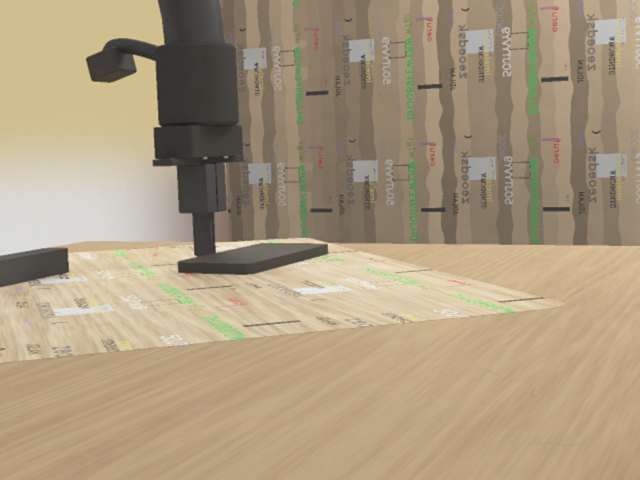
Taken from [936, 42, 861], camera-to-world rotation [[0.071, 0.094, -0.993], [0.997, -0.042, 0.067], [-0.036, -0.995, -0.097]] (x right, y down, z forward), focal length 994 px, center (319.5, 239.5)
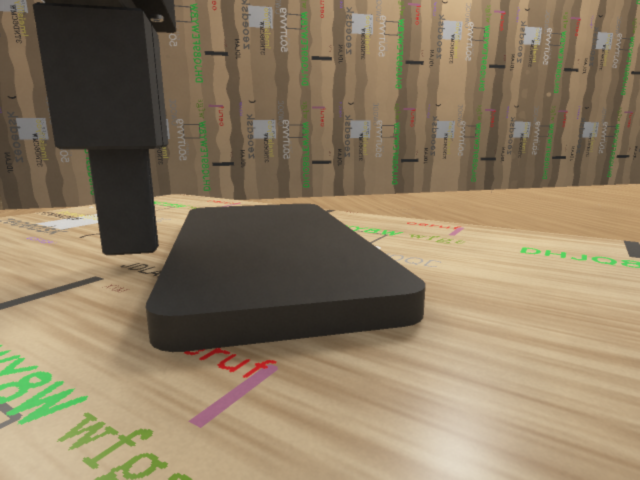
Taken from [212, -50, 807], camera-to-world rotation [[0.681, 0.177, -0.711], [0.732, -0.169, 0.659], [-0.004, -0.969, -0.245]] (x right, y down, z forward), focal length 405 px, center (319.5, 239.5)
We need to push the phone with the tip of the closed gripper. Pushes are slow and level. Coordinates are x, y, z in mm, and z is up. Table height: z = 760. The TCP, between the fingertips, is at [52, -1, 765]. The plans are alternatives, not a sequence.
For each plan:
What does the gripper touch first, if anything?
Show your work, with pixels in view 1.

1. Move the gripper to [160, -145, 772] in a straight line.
Path of the gripper's tip: [205, 255] to [10, 270]
Height above the table: 5 mm to 12 mm
After 164 mm, a finger hits the hammer at [18, 257].
Answer: The hammer

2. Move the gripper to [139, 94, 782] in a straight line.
Path of the gripper's tip: [205, 255] to [316, 241]
Height above the table: 5 mm to 22 mm
After 7 mm, a finger hits the phone at [221, 253].
Answer: The phone

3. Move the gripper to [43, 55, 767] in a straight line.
Path of the gripper's tip: [205, 255] to [267, 250]
Height above the table: 5 mm to 7 mm
After 10 mm, a finger hits the phone at [226, 253].
Answer: The phone
